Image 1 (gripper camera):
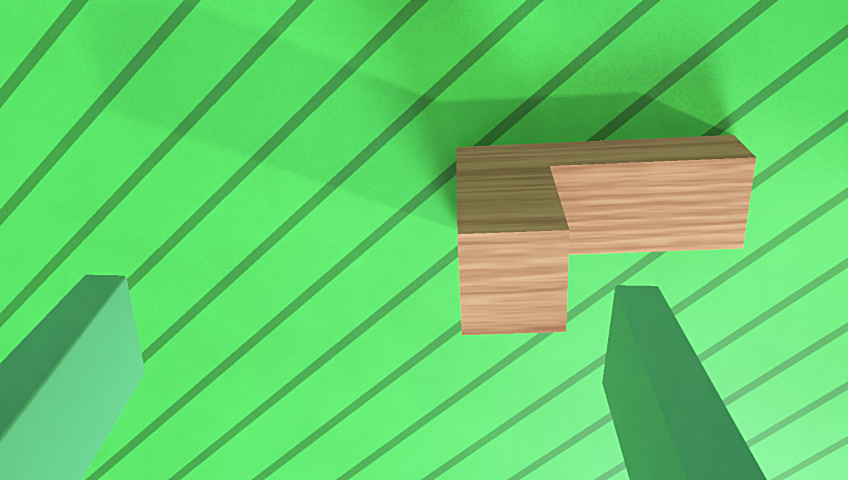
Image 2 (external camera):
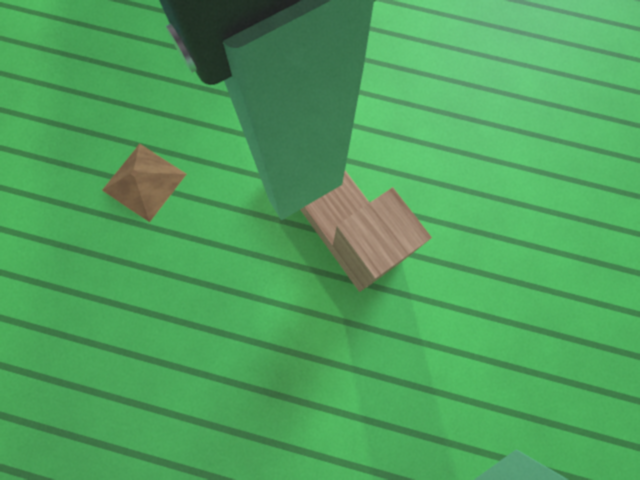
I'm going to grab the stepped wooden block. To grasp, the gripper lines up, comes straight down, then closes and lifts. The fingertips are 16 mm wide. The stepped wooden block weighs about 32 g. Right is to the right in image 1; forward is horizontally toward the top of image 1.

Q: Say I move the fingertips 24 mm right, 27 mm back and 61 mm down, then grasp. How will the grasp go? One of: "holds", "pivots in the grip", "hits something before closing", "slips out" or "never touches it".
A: holds
